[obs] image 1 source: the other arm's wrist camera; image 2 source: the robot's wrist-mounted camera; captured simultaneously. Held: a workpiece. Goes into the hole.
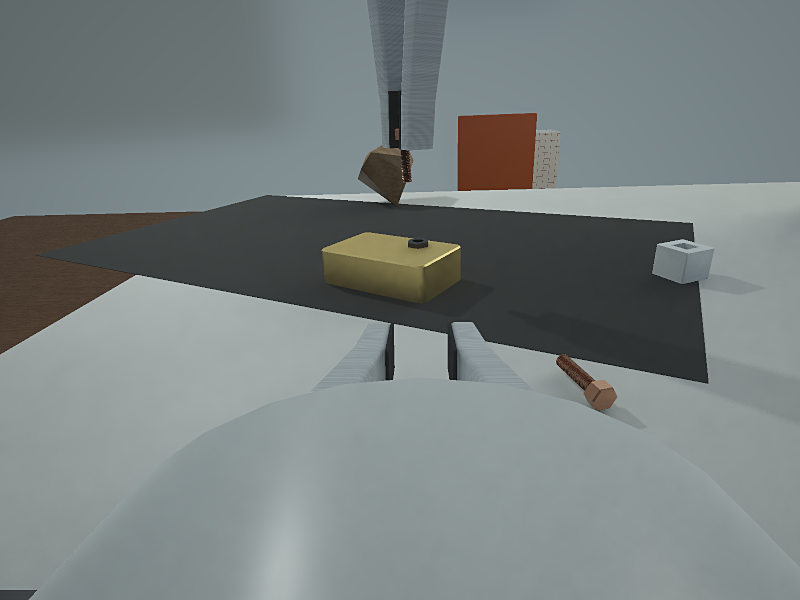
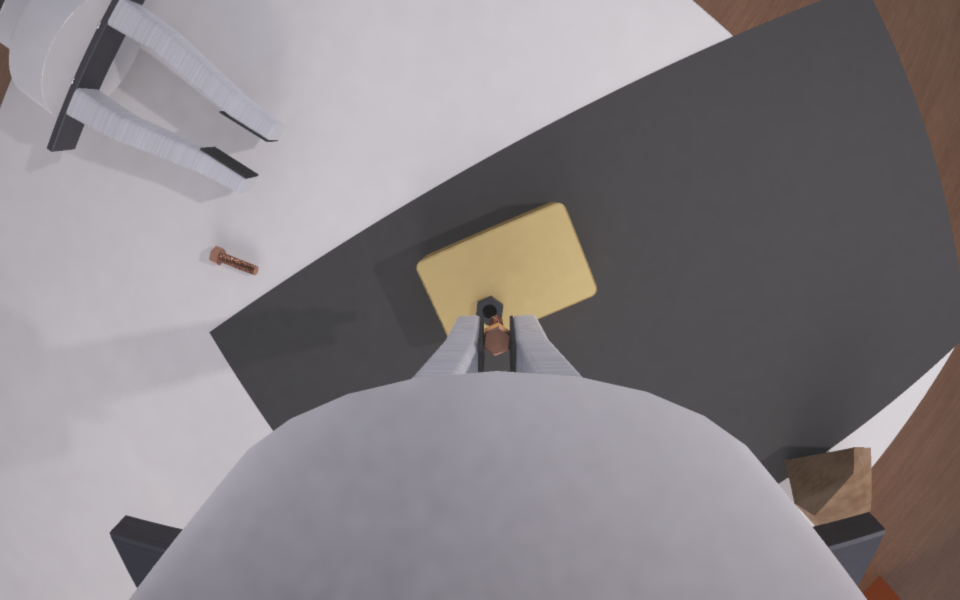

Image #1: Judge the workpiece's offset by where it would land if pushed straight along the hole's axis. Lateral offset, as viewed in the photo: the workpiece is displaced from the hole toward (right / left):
Left

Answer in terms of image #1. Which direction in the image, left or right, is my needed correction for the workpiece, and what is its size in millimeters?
Right, 5.5 mm

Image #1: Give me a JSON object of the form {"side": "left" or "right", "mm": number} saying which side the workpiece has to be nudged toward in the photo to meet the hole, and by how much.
{"side": "right", "mm": 5.5}

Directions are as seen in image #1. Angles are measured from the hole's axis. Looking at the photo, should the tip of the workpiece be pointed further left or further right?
It should be pointed further left.

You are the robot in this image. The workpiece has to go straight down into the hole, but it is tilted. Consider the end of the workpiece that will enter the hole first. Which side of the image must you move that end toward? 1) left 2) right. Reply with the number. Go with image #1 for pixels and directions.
1
